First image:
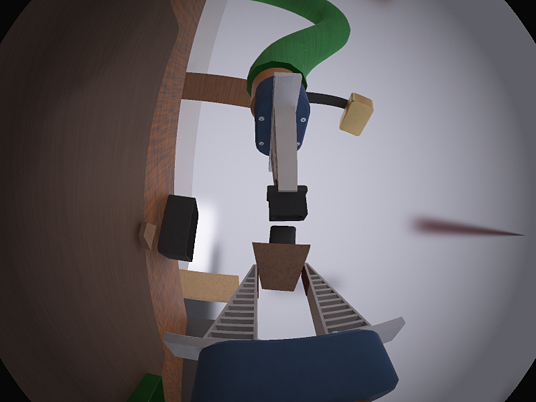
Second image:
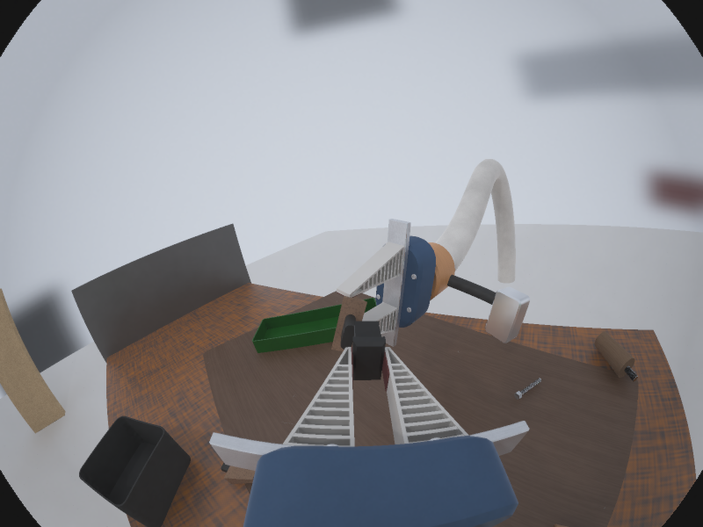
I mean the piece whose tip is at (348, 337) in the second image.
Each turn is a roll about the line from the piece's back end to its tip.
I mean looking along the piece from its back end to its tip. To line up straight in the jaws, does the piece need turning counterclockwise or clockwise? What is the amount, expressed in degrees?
clockwise, 11 degrees
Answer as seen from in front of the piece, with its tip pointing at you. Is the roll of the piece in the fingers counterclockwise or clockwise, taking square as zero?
clockwise
